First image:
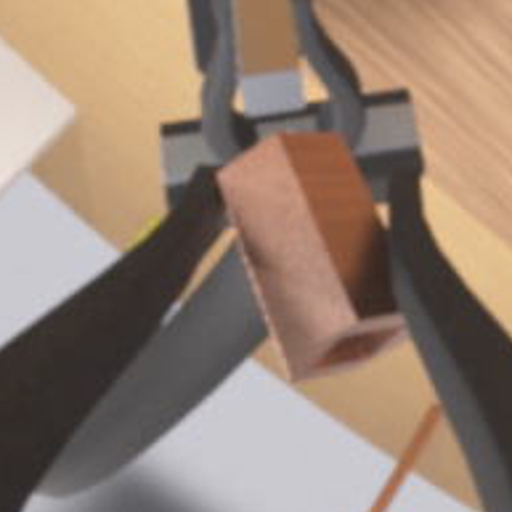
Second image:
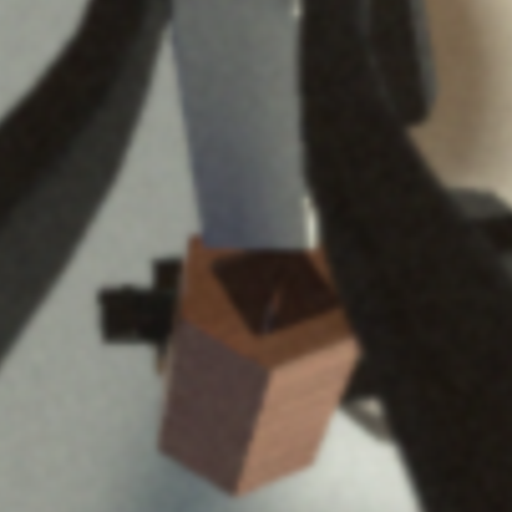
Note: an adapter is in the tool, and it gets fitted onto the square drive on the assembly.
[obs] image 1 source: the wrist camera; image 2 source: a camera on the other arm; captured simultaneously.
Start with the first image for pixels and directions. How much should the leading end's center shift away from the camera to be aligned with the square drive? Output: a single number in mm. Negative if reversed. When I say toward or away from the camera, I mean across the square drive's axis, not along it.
4.5
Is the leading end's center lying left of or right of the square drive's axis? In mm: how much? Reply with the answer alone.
Left, 0.2 mm
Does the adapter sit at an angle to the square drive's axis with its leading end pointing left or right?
Left
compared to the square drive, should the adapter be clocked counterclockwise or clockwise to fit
counterclockwise
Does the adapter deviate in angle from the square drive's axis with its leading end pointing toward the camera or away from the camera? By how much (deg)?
0°
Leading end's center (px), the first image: (281, 172)
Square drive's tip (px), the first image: (272, 93)
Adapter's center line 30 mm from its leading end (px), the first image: (343, 319)
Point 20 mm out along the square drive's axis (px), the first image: (283, 177)
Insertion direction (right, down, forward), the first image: [-0.18, -0.80, 0.57]
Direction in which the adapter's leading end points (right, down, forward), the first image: [-0.39, -0.76, 0.52]
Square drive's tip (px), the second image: (261, 205)
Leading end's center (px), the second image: (274, 284)
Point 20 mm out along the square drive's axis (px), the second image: (272, 305)
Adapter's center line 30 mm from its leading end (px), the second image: (241, 403)
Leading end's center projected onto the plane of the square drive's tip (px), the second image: (263, 174)
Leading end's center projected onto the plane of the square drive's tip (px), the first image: (270, 79)
